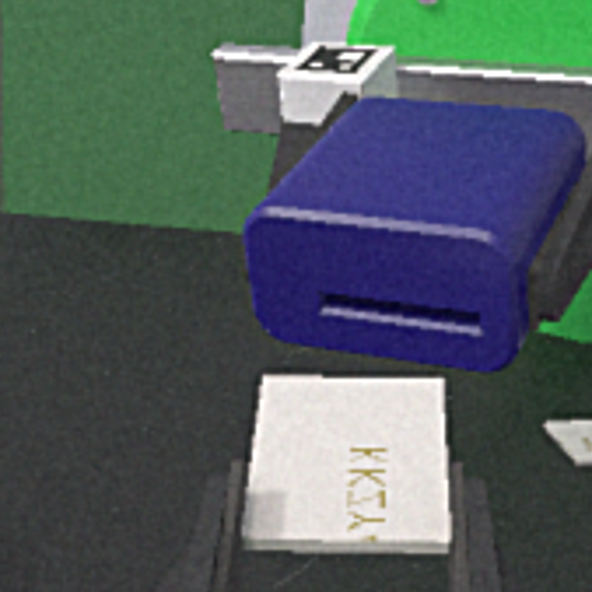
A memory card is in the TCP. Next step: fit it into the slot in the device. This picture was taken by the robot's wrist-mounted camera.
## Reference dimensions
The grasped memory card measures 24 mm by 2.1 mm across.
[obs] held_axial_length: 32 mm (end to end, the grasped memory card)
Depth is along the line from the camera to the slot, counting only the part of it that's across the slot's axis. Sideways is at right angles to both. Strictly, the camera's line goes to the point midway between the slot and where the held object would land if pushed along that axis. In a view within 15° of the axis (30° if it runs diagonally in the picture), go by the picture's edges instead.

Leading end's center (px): (352, 383)
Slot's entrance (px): (398, 312)
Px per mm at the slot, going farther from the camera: 5.4
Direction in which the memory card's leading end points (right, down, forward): [0.02, -0.57, 0.82]
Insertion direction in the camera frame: [0.37, -0.54, 0.76]
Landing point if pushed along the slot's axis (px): (405, 304)
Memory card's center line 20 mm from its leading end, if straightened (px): (292, 472)
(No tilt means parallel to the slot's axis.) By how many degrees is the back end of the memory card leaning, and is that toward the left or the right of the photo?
18°, toward the right.
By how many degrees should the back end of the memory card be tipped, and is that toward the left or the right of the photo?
18°, toward the left.
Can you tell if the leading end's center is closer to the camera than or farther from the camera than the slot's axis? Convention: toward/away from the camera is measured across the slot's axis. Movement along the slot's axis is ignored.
Closer
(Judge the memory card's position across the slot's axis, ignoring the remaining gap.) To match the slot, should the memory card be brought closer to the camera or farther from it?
Farther
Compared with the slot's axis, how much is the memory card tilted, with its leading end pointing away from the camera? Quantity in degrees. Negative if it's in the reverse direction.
10
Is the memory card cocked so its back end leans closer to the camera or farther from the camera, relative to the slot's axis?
Closer
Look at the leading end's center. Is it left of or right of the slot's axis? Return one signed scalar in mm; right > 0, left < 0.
0
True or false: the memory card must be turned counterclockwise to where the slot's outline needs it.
True
